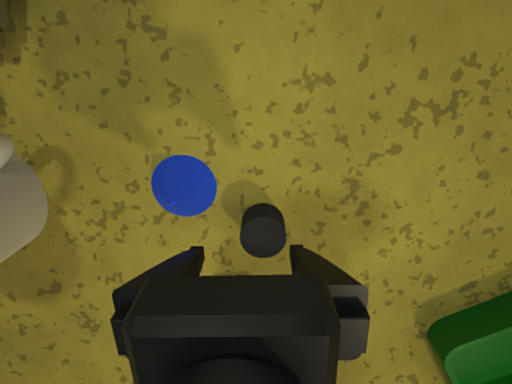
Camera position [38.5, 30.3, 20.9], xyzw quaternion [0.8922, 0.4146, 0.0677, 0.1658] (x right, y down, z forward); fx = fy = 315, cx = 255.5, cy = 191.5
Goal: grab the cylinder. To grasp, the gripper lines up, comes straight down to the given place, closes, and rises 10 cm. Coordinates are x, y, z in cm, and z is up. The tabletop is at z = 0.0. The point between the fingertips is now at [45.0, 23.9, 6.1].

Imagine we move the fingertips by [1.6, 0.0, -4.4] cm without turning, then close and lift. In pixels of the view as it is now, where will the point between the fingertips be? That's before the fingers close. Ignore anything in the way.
[264, 233]

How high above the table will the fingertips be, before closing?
1.7 cm

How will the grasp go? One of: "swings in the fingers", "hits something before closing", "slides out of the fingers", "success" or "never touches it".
success
